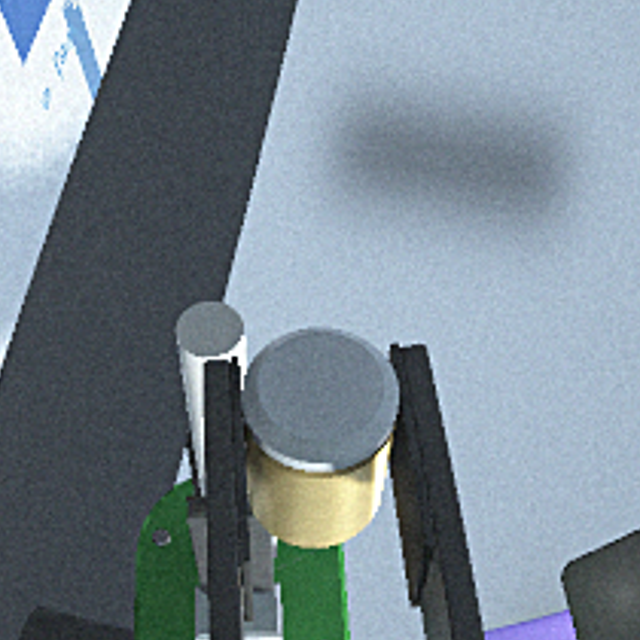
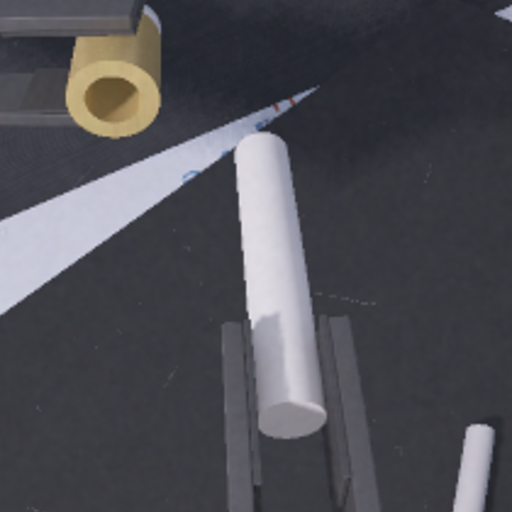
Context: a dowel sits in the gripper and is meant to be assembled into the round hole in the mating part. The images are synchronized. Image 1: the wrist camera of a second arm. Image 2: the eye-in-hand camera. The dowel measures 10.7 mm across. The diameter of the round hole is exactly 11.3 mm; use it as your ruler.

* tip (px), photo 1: (209, 329)
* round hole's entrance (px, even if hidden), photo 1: (314, 486)
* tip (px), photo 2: (261, 153)
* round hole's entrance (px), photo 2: (112, 100)
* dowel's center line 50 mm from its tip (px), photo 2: (284, 349)
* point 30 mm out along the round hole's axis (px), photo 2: (102, 202)
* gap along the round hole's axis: 2.0 mm
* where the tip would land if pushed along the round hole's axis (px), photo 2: (260, 147)
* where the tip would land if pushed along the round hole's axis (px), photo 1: (209, 322)
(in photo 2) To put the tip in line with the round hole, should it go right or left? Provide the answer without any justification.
left
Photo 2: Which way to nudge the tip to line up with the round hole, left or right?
left
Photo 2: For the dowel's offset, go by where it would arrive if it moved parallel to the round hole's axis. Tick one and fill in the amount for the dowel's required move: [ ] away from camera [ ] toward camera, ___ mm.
Toward camera, 12.6 mm
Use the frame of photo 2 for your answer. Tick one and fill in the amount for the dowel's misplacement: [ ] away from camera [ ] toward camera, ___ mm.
Away from camera, 12.6 mm
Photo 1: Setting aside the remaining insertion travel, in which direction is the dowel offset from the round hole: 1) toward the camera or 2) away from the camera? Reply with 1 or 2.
2
